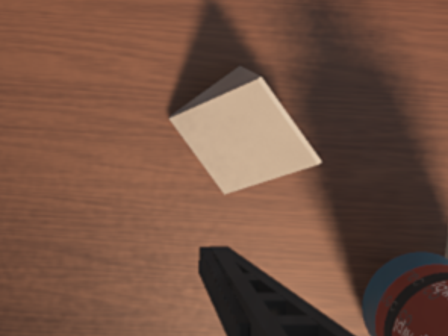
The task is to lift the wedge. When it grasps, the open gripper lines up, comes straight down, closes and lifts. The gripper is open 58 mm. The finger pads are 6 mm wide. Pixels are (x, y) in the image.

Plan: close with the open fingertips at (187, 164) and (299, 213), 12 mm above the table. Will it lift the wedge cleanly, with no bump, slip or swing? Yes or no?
No
